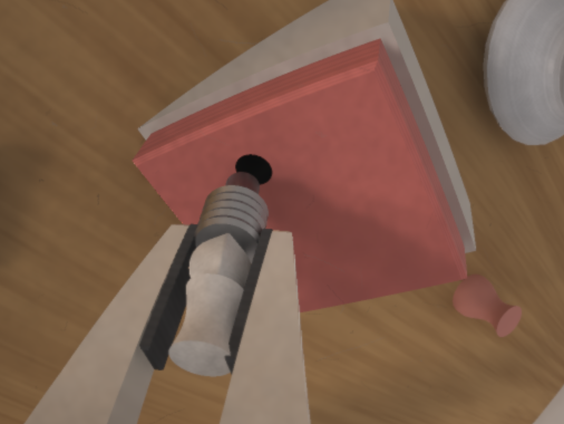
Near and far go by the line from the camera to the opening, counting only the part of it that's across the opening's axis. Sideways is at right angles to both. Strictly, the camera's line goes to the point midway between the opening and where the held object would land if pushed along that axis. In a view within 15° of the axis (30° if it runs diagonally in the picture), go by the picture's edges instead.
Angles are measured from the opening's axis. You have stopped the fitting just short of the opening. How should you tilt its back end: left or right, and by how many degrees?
Left, 5°

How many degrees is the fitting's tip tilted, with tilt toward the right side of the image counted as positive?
-5°

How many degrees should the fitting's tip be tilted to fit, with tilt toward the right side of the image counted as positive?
5°

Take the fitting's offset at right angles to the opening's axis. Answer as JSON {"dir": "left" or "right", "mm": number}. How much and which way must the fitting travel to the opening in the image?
{"dir": "right", "mm": 1}

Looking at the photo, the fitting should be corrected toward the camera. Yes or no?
Yes

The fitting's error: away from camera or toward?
Away from the camera.

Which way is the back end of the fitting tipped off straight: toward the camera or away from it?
The back end is tipped toward the camera.

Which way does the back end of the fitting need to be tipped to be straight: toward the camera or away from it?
The back end needs to be tipped away from the camera.
